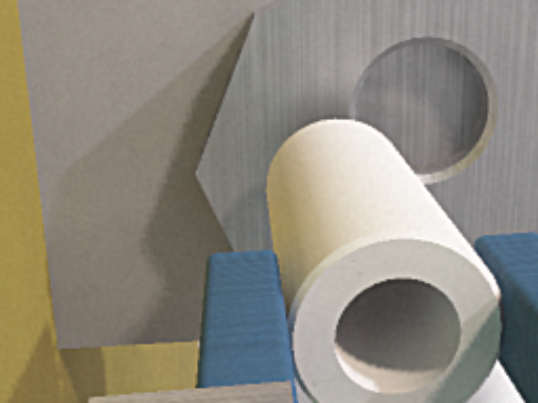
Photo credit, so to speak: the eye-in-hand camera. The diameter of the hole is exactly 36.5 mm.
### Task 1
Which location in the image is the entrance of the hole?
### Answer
(424, 112)
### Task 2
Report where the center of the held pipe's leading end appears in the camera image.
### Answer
(336, 187)
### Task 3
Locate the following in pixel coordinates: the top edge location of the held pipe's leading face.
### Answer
(336, 119)
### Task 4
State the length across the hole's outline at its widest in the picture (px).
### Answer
137 px
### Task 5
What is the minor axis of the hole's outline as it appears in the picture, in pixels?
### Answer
128 px
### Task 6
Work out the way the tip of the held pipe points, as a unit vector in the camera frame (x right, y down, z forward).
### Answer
[-0.10, -0.27, 0.96]
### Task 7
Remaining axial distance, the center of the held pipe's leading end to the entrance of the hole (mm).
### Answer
12.3 mm
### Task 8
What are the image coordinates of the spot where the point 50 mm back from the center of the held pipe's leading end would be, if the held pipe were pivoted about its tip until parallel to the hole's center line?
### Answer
(365, 268)
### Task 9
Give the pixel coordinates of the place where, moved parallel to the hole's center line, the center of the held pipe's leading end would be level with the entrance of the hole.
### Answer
(330, 173)
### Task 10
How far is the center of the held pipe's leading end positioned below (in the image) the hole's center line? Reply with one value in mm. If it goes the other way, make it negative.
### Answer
16.2
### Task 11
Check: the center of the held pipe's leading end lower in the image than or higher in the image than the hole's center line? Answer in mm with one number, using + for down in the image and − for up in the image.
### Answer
16.2
